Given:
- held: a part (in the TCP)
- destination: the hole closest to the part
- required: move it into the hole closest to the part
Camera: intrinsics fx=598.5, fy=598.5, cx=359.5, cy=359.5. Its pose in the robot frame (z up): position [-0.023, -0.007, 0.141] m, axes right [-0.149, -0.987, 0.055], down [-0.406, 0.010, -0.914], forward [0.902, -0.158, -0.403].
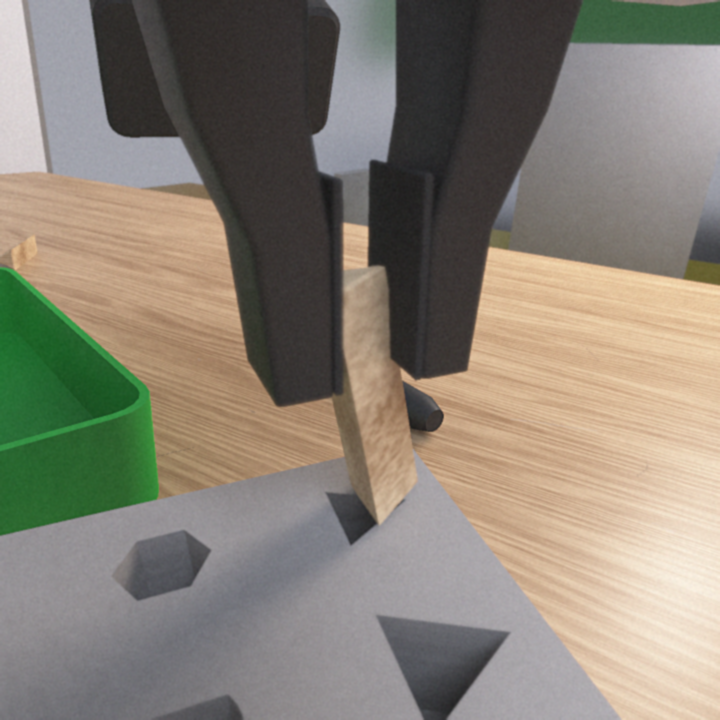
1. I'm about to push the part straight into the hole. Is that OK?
Not yet. Tilt the part's tail end 7.4 degrees right and 2.3 degrees away from the camera, pivoting on its tip. Twist it 4.3 degrees clockwise, as seen from its tail end. Shift the part 4.0 mm left and 2.4 mm towards the camera. Then slide it straight in.
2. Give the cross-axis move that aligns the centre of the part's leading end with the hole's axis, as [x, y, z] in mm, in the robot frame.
[-1.8, 4.3, -0.4]
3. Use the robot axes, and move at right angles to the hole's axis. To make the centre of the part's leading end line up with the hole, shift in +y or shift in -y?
+y
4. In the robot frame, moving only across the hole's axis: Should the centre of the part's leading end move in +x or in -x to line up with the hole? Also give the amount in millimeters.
-x, 1.8 mm
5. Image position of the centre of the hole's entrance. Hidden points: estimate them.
[360, 511]
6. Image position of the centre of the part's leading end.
[383, 498]
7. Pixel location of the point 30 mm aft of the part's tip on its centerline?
[354, 352]
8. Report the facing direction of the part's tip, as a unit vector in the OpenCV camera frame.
[0.16, 0.87, 0.46]
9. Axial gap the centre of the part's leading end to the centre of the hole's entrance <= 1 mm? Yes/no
Yes
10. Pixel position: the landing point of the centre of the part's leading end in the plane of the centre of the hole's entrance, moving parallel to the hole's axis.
[383, 501]
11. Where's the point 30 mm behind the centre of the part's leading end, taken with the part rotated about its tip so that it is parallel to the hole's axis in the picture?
[379, 346]
